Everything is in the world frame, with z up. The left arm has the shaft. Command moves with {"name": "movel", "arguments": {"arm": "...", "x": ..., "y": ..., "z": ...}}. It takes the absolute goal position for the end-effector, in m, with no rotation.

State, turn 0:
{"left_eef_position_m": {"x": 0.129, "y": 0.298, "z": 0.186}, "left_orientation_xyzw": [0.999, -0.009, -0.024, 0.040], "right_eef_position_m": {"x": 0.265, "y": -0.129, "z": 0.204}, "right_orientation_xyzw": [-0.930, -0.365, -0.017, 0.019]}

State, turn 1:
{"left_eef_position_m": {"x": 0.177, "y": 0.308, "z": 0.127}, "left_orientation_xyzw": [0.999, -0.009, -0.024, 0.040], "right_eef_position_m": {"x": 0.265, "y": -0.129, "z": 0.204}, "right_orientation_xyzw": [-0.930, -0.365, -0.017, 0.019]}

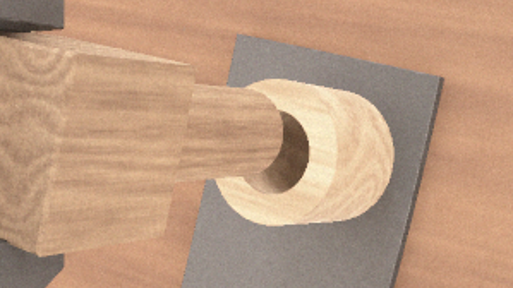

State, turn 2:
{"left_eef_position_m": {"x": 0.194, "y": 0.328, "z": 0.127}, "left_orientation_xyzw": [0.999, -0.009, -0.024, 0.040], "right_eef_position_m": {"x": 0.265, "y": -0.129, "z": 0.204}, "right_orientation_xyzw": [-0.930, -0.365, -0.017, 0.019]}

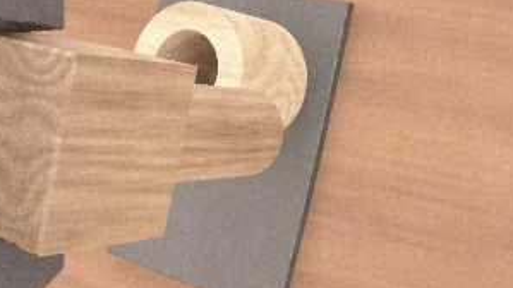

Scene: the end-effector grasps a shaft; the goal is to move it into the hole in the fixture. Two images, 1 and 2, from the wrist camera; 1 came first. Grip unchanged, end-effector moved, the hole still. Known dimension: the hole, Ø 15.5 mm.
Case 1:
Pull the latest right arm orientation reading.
[-0.930, -0.365, -0.017, 0.019]

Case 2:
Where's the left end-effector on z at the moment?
0.127 m
